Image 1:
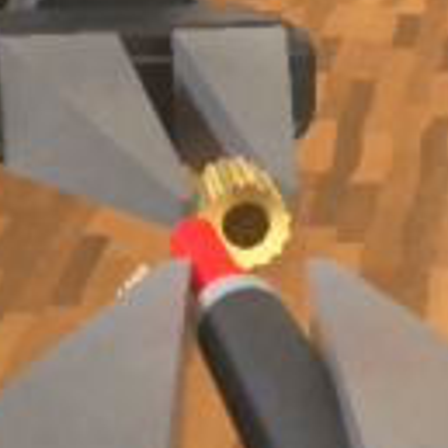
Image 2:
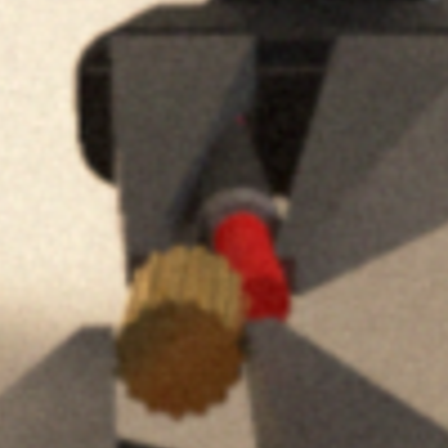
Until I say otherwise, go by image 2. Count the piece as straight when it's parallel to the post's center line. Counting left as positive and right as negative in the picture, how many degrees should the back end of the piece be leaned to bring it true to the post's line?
-6°

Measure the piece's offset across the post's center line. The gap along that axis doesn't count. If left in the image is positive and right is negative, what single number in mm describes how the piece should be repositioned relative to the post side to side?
-8 mm

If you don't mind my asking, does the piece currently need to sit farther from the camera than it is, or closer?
farther
